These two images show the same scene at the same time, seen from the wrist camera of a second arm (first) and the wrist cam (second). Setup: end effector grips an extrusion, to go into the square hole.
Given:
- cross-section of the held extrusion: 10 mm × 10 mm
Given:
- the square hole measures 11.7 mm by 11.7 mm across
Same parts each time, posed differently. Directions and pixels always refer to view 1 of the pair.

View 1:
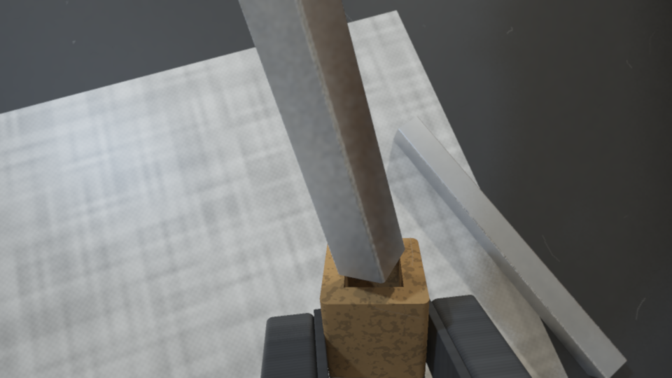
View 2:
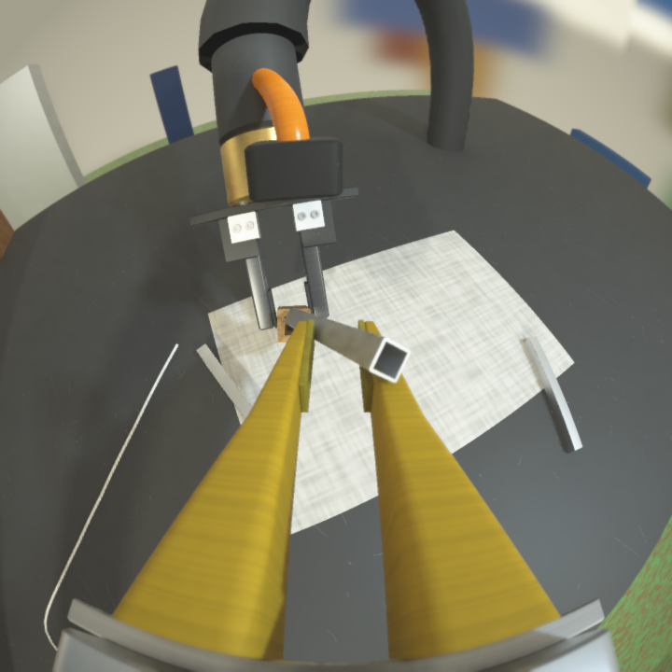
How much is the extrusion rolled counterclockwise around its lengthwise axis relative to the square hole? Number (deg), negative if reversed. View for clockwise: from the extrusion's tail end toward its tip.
-28
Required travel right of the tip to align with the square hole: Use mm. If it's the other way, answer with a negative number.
0.2

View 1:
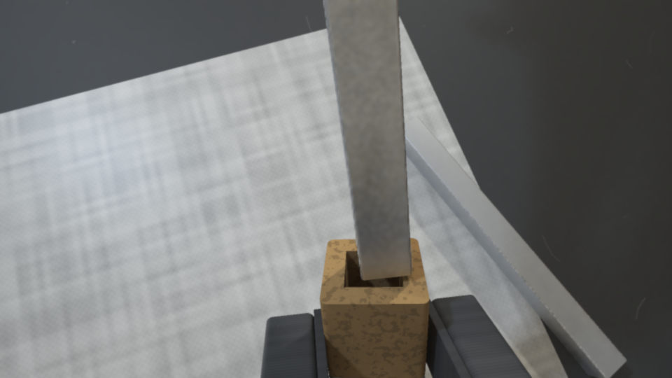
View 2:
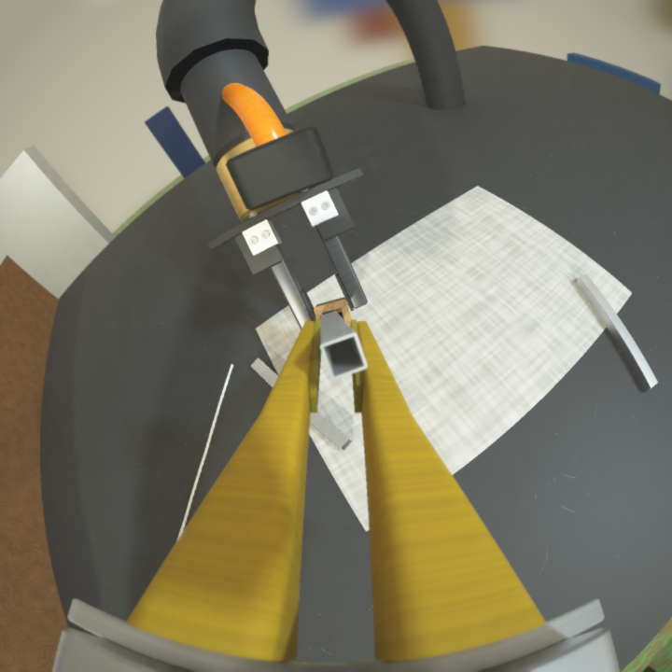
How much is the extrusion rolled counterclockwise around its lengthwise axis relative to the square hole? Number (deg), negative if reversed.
4
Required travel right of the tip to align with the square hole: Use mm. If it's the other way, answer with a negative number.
-2.3
